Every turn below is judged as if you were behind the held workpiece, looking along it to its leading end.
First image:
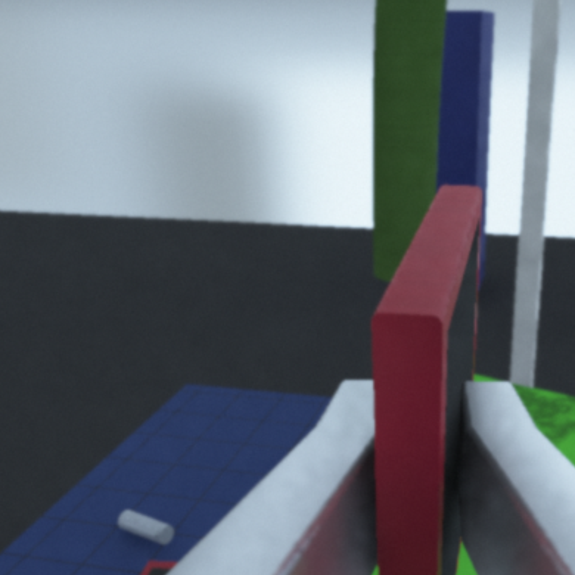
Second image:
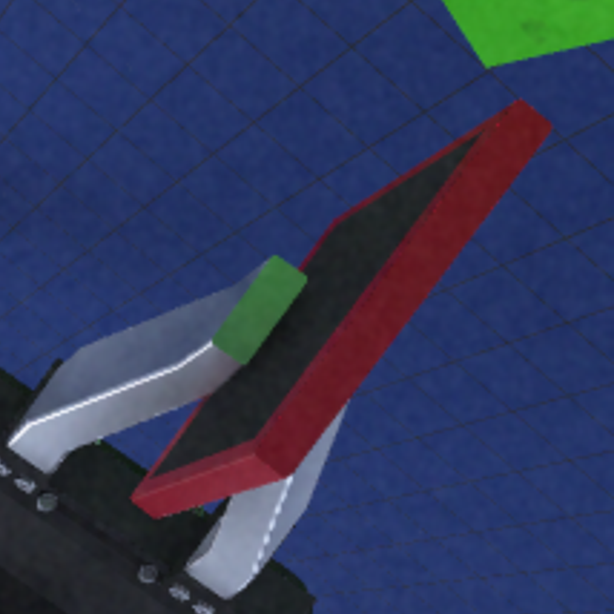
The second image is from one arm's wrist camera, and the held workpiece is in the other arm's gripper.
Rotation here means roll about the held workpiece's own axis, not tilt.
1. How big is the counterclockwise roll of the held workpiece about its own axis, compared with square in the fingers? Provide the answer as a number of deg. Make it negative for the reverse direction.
0
